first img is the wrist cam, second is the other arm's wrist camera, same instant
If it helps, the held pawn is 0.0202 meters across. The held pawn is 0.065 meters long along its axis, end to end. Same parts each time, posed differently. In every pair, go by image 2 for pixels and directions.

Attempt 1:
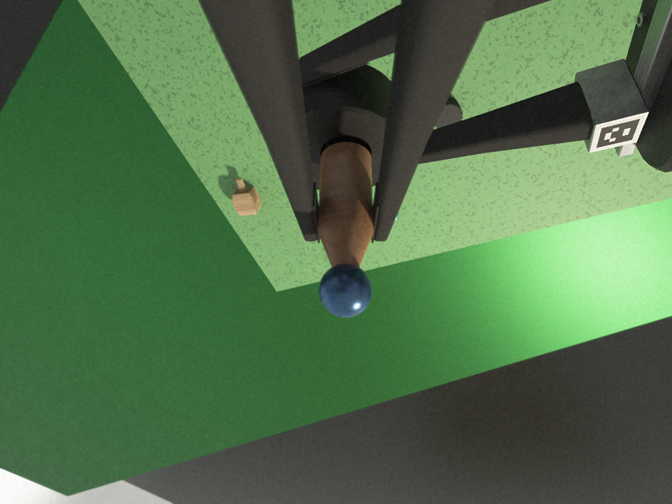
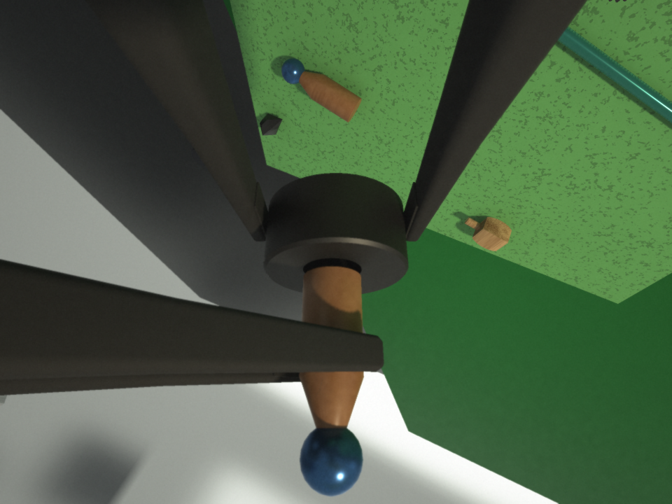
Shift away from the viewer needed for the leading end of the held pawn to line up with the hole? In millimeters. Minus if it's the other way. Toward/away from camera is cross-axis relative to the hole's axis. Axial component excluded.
0.0

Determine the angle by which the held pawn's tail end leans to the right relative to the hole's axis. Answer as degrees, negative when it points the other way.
0

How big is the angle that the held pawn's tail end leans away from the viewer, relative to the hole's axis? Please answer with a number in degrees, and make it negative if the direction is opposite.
0

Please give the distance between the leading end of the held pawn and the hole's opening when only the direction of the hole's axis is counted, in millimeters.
2.4 mm

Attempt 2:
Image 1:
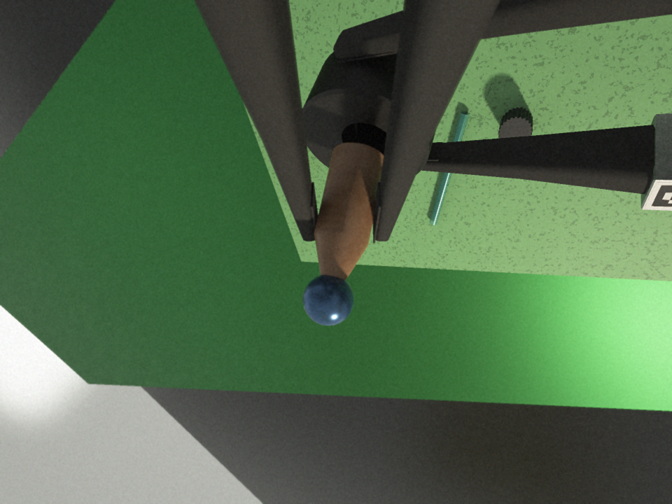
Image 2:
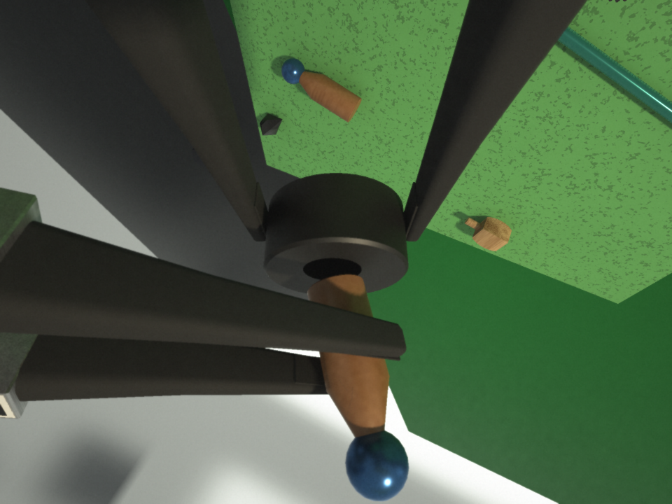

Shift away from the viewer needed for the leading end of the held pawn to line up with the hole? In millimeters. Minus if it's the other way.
-2.2

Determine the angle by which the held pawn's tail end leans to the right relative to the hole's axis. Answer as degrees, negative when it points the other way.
12

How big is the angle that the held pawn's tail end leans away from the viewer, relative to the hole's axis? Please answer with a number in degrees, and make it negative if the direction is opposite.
-1

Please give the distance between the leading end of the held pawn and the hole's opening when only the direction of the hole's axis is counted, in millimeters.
5.1 mm

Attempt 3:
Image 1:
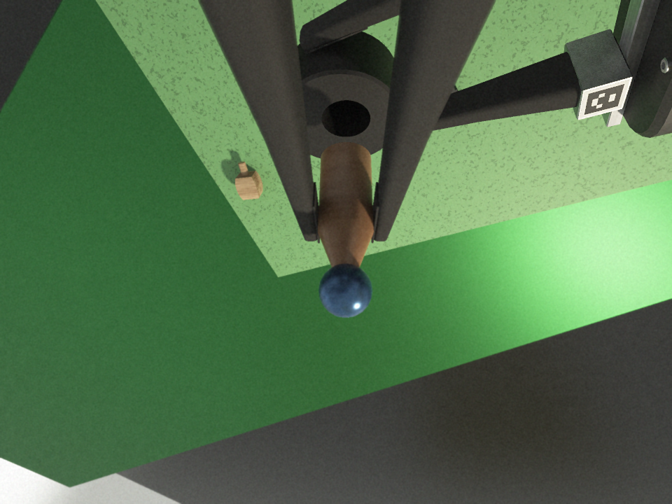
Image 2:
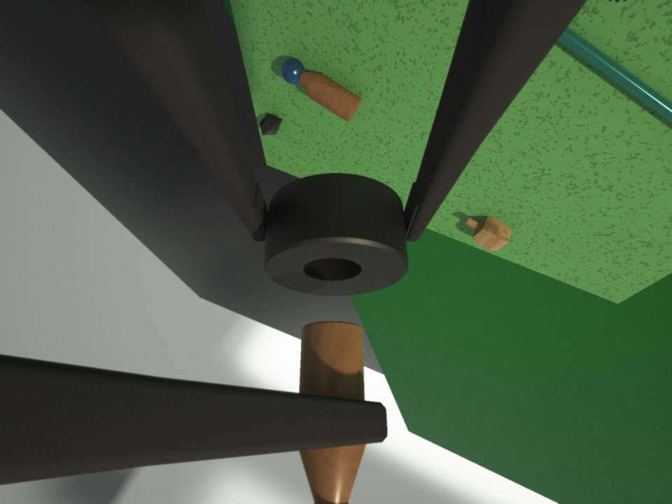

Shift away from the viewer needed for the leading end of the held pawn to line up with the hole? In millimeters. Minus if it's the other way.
0.0

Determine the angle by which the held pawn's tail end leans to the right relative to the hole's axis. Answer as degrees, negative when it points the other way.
0

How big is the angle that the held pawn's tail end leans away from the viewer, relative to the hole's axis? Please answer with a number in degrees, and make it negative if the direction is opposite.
0

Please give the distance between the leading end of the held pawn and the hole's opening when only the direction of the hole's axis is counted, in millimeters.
20.8 mm

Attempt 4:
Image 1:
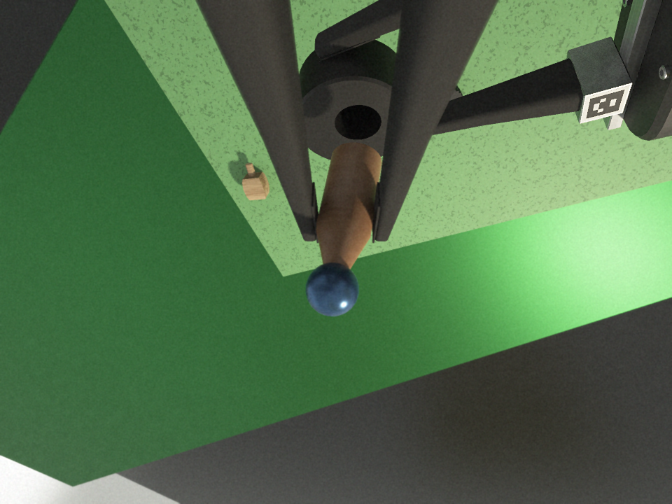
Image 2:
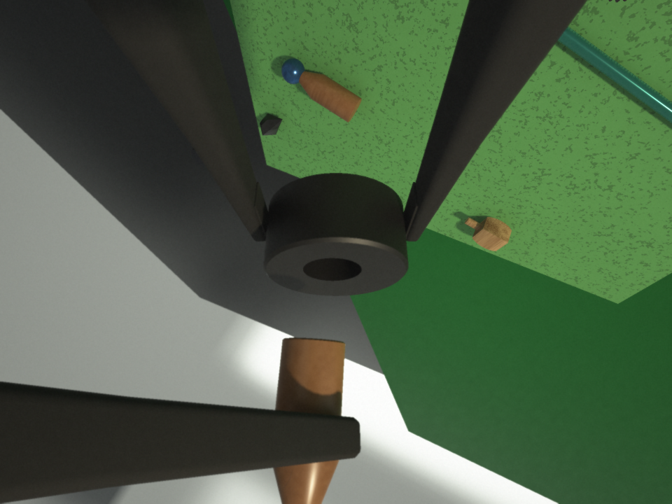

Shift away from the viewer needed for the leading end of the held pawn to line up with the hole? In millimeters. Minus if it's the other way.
1.2

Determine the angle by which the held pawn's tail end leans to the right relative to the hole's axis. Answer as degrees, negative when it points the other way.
-3

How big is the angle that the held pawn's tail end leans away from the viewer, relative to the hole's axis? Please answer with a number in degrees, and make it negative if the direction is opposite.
8

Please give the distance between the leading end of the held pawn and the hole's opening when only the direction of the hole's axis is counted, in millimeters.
24.9 mm

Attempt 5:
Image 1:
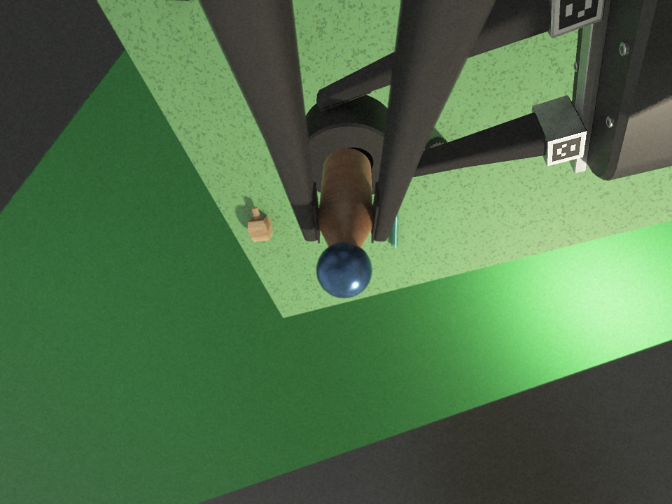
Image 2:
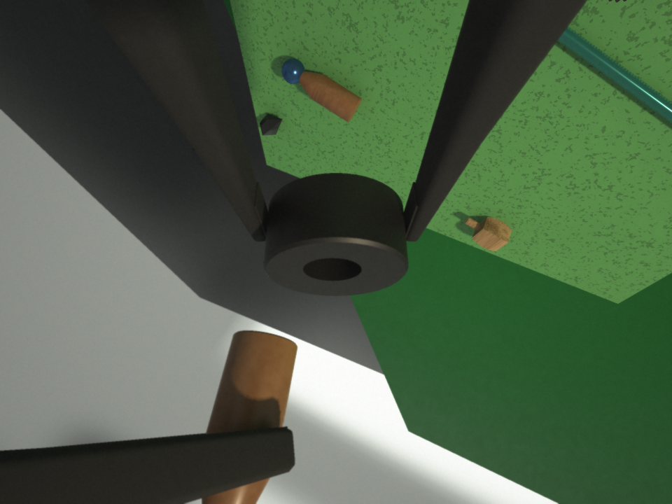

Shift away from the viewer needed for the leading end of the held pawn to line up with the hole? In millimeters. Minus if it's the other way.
3.4

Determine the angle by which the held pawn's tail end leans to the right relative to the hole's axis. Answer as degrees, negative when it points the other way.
-8

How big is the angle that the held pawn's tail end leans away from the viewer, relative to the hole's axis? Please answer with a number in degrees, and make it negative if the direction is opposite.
-2

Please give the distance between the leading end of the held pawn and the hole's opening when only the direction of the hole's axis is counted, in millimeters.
25.7 mm

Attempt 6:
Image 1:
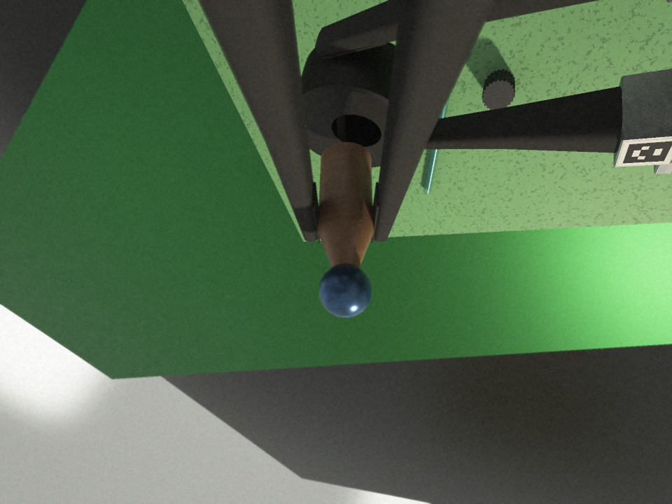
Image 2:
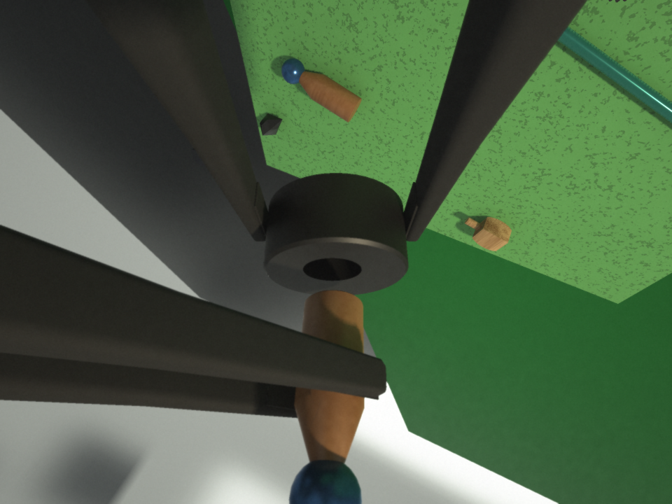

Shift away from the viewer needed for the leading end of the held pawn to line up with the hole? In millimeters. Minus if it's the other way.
-2.1

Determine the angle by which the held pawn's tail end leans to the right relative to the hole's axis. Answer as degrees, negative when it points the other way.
-2

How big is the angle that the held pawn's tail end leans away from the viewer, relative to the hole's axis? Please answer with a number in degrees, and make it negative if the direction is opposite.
-14

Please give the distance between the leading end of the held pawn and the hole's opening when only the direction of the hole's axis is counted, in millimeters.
12.2 mm
